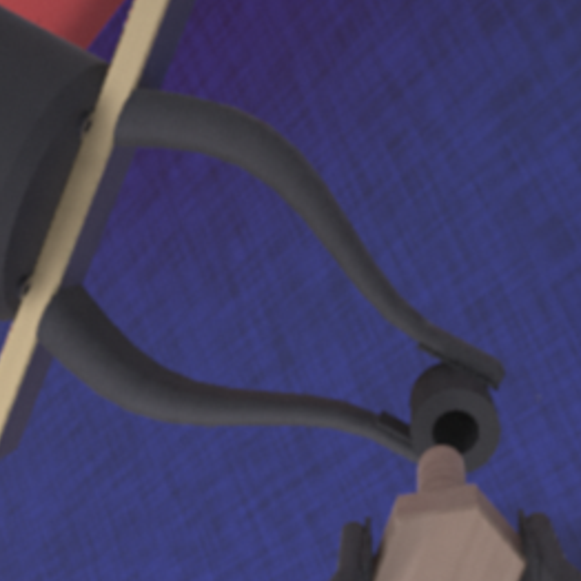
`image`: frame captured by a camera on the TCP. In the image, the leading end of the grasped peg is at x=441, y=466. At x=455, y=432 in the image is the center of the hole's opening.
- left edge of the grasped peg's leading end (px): x=422, y=469
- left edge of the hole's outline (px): x=432, y=436
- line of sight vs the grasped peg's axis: 18°
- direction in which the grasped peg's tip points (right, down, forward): [0.09, -0.36, 0.93]
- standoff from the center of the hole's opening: 9.1 mm
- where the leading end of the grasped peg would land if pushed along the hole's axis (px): x=439, y=451

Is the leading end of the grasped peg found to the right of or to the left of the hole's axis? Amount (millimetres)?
3.6 mm left

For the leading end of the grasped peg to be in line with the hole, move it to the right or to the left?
right

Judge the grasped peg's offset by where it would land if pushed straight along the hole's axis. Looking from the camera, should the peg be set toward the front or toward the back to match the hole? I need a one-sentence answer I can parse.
It should be set toward the front.

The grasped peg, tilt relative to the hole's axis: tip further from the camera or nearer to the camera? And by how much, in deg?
0°
